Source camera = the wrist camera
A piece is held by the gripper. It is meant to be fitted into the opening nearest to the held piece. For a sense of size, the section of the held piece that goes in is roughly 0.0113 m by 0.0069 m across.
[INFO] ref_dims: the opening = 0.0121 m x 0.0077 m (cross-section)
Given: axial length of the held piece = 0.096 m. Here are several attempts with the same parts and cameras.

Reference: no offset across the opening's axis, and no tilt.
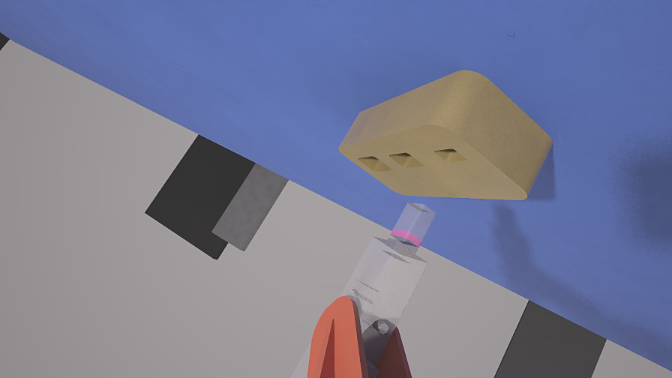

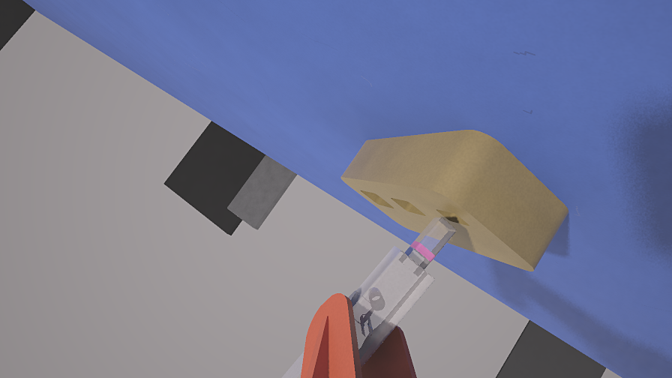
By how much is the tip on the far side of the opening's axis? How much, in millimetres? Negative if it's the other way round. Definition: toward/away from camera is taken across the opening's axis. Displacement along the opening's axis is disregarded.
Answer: 1.2
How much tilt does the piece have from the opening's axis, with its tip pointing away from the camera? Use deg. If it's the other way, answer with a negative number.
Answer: -4
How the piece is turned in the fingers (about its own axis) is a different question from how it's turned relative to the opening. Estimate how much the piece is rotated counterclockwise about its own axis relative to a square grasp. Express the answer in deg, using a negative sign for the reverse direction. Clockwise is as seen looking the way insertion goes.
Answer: 21
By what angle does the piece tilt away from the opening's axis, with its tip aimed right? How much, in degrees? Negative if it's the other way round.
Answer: 7

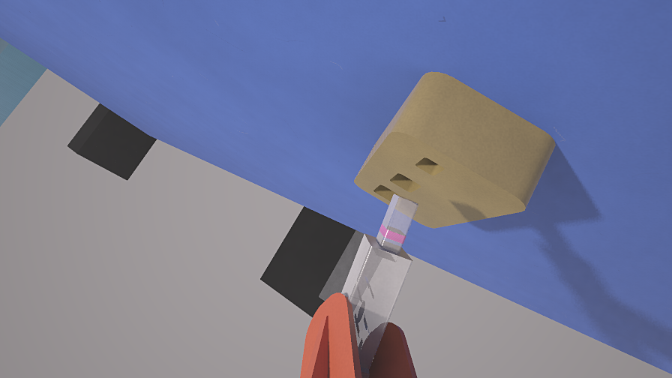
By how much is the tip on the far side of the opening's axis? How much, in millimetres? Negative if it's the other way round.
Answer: -0.2
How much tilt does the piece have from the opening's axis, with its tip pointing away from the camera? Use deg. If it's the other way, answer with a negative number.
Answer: -17
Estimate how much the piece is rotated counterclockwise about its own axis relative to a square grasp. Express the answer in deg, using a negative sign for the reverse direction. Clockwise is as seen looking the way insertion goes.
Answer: 14
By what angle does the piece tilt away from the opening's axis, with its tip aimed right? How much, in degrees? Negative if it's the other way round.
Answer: -7

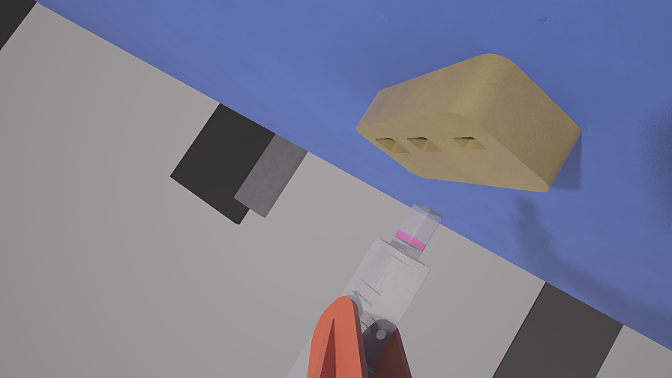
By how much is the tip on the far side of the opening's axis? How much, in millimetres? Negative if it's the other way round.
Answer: 0.1
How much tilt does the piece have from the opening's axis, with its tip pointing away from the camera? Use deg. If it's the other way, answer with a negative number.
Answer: 0
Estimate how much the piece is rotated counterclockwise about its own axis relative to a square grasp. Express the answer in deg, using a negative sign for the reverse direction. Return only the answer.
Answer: 0
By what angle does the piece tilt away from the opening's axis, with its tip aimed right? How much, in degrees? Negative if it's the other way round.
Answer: 0

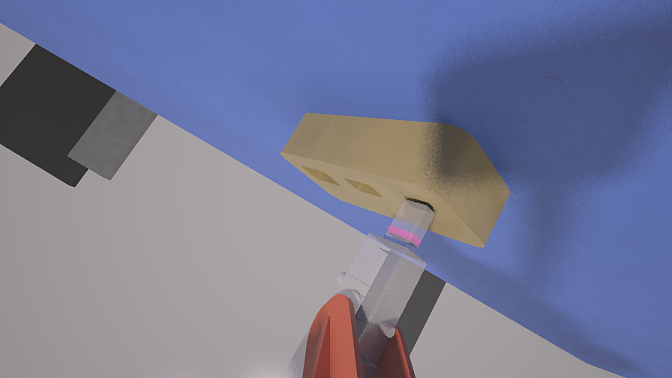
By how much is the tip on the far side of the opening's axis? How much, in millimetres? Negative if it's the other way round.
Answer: 0.0
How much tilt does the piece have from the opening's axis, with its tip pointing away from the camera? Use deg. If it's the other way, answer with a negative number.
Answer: 0
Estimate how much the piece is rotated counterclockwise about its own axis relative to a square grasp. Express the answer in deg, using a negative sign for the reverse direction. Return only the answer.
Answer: -20
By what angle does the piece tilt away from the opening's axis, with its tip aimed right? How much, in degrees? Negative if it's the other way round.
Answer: 0

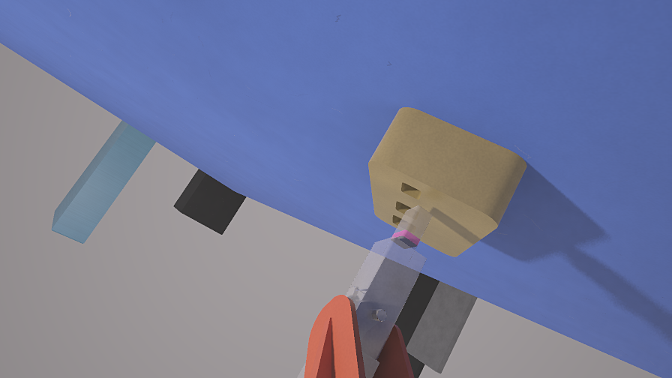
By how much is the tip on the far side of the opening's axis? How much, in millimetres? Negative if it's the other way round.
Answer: 7.2
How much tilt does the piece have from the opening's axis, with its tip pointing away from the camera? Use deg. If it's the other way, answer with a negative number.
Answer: 10
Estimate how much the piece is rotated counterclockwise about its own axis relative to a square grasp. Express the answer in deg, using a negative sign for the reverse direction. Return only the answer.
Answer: 11
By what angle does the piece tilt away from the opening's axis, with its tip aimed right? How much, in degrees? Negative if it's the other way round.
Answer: 0

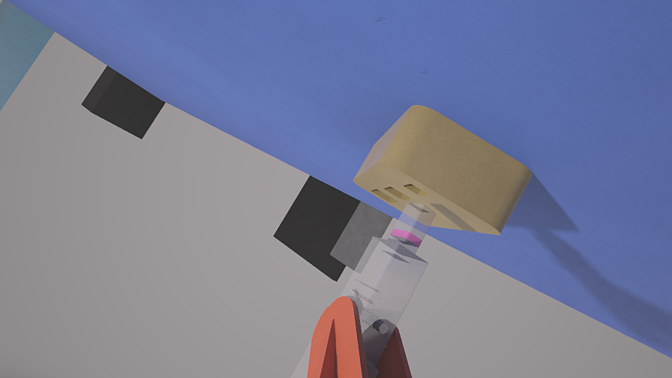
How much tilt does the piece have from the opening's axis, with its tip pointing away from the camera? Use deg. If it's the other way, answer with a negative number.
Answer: 6
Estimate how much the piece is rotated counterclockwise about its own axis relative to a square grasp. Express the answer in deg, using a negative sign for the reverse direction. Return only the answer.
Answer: 0
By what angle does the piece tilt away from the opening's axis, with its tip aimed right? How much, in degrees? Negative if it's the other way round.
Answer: -1

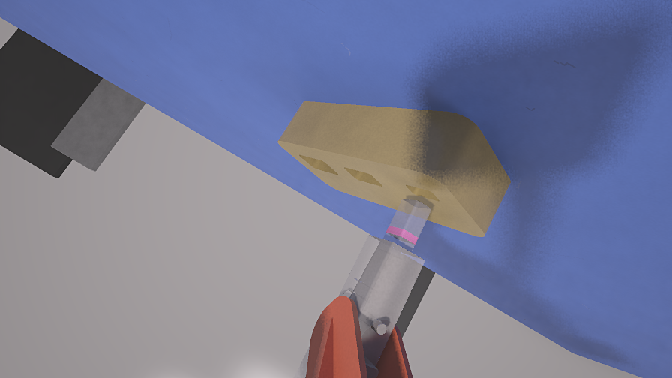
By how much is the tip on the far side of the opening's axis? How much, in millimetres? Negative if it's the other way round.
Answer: -0.2
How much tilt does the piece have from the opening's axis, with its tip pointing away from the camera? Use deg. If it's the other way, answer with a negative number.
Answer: -3
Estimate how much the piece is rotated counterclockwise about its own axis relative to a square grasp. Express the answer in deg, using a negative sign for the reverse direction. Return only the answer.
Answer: 0
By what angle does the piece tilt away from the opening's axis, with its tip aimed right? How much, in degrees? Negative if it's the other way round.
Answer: -2
